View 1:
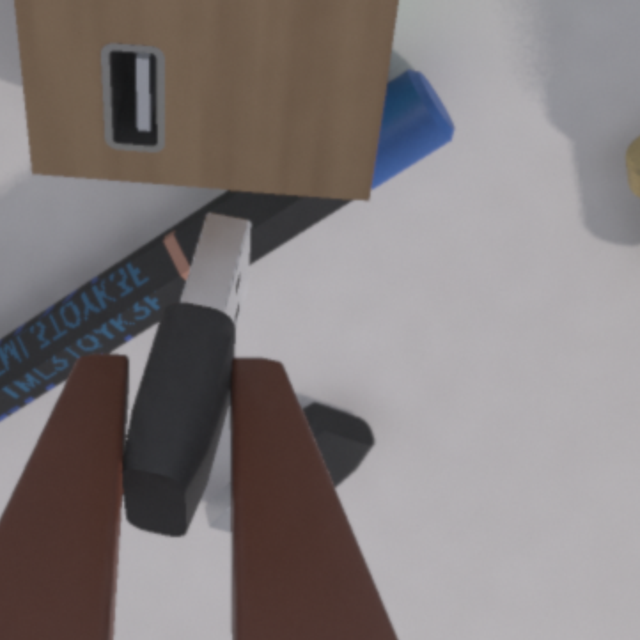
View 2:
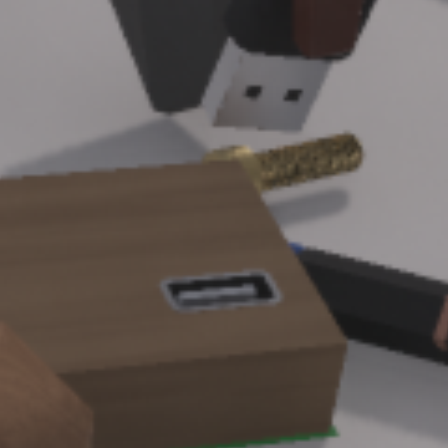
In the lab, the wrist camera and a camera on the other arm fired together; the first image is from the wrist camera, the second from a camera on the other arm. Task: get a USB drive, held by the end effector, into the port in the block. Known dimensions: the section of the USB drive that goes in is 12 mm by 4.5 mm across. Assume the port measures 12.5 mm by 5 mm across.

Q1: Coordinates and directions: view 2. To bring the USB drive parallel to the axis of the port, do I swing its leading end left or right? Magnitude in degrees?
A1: 12.4° right
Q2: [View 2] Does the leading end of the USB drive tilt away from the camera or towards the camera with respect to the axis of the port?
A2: Away
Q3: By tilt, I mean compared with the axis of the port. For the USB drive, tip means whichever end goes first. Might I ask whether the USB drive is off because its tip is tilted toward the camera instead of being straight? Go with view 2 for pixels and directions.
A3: No
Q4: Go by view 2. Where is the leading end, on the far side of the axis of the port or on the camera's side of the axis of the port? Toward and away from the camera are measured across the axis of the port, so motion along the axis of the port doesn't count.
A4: Far side
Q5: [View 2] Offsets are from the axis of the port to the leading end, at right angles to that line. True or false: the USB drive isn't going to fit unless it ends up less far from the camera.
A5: True
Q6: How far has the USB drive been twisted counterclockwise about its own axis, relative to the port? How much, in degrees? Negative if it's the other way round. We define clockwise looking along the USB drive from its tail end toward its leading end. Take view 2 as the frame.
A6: -0.2
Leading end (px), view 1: [228, 250]
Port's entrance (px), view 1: [134, 99]
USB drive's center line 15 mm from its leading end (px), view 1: [193, 371]
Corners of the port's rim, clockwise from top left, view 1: [108, 49], [156, 53], [157, 146], [112, 143]
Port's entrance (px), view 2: [221, 291]
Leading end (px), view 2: [250, 118]
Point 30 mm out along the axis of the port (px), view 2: [256, 74]
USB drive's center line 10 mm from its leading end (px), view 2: [280, 52]
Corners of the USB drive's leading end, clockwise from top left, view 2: [200, 101], [289, 109], [300, 134], [211, 127]
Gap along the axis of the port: 16.1 mm
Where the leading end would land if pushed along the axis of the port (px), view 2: [232, 230]
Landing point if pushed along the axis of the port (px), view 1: [241, 149]
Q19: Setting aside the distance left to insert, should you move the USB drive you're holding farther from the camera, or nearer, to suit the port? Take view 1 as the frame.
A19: Nearer
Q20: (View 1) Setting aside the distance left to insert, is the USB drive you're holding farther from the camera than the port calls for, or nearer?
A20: Farther
